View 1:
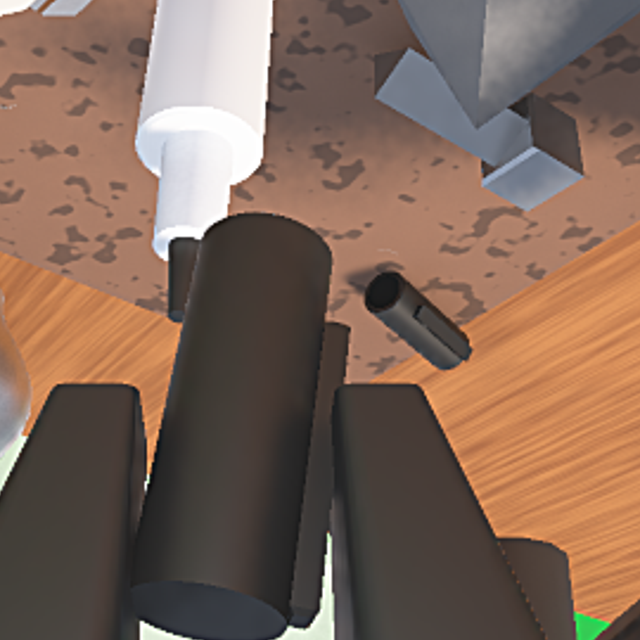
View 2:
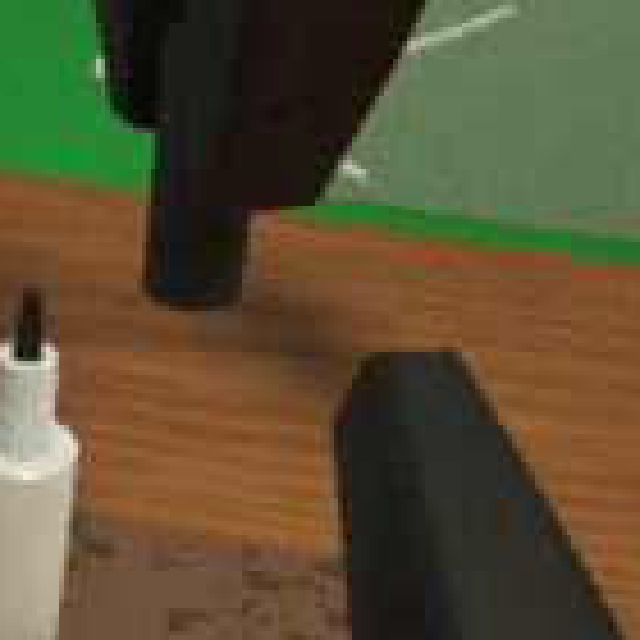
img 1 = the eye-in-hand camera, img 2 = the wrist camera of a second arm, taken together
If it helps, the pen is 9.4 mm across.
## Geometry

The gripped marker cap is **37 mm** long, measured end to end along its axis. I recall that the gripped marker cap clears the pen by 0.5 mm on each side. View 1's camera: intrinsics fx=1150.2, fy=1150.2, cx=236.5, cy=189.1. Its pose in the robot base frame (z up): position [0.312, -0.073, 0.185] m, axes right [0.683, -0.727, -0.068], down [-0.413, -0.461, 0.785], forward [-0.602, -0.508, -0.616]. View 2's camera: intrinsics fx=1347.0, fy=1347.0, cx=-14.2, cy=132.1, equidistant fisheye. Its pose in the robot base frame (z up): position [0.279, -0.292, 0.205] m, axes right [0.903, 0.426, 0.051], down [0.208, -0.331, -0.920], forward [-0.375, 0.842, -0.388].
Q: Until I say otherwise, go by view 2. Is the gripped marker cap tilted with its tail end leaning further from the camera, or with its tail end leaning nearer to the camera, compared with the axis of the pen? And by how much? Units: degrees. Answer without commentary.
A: Further, 5.0°
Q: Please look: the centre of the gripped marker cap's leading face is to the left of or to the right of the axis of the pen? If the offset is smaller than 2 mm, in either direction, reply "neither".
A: Right
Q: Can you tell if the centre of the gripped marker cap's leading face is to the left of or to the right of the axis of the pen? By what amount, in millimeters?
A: Right, 21.3 mm
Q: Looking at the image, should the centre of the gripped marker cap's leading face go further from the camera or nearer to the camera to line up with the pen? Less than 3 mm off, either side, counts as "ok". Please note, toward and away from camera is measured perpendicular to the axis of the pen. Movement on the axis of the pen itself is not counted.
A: ok
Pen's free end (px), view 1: x=179, y=317
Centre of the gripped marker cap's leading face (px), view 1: x=266, y=252
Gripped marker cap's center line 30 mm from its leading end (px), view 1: x=218, y=534
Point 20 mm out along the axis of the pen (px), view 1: x=160, y=479
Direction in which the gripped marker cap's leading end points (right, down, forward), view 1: [0.15, -0.76, 0.63]
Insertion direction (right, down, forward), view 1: [0.07, -0.79, 0.62]
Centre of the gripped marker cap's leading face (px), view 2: x=191, y=290
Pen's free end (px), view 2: x=32, y=293
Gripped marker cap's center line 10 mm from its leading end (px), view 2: x=198, y=221
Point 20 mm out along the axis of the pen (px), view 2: x=42, y=159
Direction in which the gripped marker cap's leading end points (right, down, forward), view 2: [-0.05, 0.95, 0.31]
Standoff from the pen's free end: 3.4 mm
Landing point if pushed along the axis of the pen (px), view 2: x=188, y=312
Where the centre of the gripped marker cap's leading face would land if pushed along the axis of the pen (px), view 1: x=267, y=225
